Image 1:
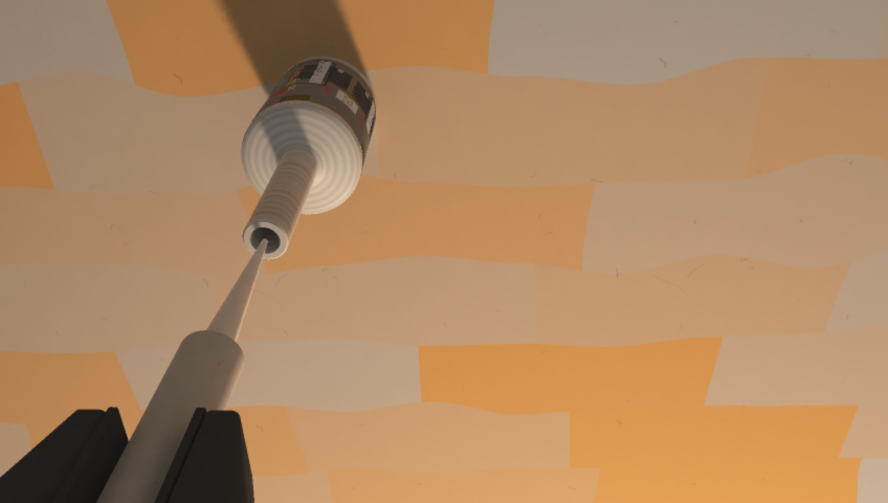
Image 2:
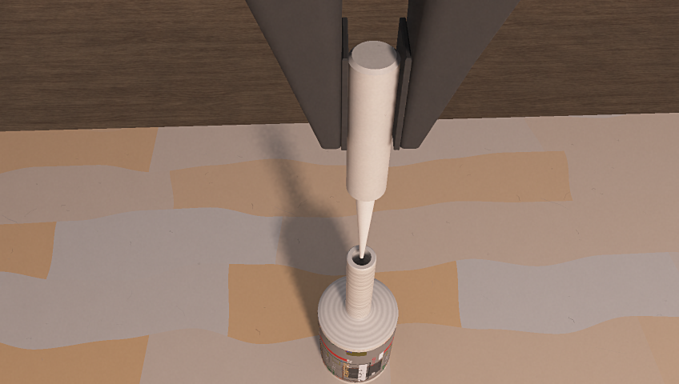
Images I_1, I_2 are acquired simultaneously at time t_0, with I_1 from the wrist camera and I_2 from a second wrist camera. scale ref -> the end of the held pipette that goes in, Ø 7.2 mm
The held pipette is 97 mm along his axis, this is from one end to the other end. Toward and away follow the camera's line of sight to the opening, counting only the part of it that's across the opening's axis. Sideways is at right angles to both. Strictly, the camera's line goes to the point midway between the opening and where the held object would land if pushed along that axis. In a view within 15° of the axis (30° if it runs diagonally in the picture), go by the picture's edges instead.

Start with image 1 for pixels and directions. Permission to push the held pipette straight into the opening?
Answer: Yes. It's lined up and straight, so push it straight in.
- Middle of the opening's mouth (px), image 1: (265, 240)
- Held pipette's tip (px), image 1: (265, 241)
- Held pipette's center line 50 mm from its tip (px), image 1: (205, 371)
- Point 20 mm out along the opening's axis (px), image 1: (245, 284)
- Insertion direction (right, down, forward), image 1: [0.02, -0.52, 0.86]
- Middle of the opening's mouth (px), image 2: (361, 256)
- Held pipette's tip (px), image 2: (361, 256)
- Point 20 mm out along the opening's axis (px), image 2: (363, 228)
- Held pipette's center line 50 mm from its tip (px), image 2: (366, 176)
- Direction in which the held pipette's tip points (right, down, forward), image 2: [0.00, 0.60, 0.80]
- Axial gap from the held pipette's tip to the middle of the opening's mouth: 0.2 mm
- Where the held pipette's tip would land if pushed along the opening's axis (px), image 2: (361, 257)
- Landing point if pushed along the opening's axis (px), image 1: (265, 240)
